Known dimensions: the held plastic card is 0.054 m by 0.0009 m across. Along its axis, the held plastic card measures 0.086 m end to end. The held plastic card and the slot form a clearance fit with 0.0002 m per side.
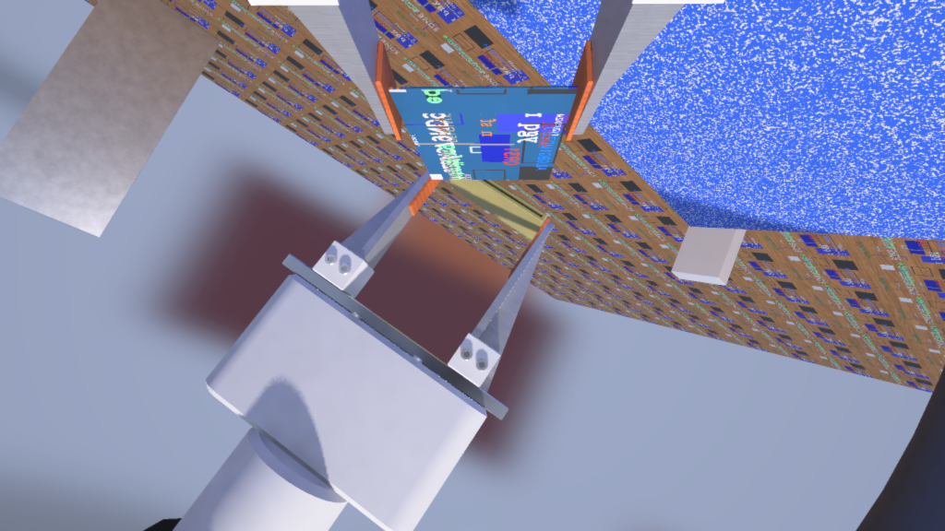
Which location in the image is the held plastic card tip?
(490, 178)

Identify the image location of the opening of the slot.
(493, 185)

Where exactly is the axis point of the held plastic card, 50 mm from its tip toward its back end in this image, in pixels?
(486, 136)

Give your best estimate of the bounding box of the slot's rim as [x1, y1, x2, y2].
[446, 155, 541, 216]

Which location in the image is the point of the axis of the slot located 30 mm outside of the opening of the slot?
(490, 163)

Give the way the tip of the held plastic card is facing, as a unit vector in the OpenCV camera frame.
[0.07, 0.13, 0.99]

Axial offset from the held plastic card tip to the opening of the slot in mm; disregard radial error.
2 mm

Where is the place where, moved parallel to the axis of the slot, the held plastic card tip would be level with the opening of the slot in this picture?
(490, 180)

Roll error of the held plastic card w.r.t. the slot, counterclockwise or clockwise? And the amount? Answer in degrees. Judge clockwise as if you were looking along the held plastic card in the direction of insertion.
counterclockwise, 32.6°

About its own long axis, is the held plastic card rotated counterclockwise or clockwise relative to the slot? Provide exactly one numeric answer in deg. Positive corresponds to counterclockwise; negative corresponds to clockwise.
+32.6

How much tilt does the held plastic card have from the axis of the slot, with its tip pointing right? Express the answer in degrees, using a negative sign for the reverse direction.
-0.5

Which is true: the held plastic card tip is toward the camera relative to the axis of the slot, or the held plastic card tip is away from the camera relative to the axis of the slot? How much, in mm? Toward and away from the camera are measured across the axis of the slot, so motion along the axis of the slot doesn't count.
away, 3 mm

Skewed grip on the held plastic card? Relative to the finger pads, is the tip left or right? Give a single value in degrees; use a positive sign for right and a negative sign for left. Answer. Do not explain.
+2.6
